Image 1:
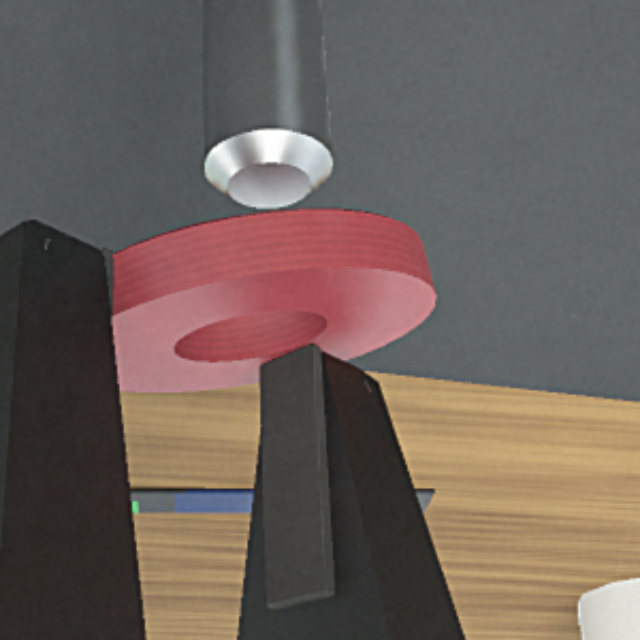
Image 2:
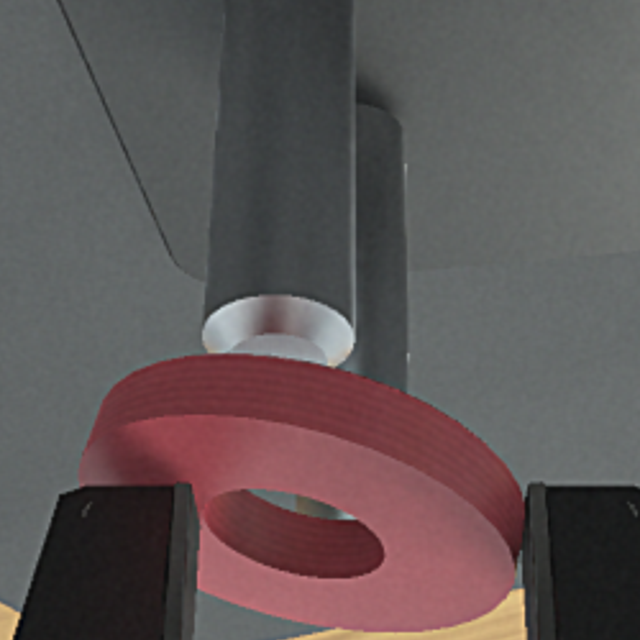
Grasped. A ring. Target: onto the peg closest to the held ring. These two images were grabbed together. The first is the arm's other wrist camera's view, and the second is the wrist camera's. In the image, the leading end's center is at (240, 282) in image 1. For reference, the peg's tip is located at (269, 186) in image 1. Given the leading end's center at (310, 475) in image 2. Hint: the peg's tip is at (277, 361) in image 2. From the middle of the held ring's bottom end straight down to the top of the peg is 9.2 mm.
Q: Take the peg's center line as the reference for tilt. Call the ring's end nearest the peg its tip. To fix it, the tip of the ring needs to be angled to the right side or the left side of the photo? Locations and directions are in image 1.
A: It needs to be angled to the right side.
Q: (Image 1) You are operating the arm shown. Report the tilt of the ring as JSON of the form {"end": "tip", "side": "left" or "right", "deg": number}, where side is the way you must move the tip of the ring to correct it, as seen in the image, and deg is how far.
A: {"end": "tip", "side": "right", "deg": 9}
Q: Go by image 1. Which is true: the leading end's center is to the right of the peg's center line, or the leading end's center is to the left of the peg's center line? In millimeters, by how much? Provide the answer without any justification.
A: Left, 2.4 mm
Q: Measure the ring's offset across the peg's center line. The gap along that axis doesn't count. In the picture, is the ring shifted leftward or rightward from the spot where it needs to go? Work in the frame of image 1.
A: It's shifted leftward.
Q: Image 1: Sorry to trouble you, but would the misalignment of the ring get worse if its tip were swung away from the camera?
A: No
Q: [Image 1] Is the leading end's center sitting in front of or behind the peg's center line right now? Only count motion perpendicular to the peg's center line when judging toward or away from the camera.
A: In front
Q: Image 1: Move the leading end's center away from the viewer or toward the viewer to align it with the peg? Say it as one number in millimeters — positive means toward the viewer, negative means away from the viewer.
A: -1.0
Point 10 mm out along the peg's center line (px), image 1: (273, 298)
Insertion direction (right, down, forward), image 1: [0.00, -0.86, 0.51]
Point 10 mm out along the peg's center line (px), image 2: (273, 495)
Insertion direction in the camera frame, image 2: [0.00, -0.86, 0.51]
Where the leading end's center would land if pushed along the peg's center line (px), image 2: (312, 352)
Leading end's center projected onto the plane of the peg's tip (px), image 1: (238, 179)
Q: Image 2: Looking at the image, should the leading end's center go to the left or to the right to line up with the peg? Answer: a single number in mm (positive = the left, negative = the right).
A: 2.3
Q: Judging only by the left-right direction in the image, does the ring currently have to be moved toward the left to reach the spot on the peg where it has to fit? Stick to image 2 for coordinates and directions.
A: Yes
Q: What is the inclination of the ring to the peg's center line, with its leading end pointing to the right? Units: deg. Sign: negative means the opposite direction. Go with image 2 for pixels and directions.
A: 13
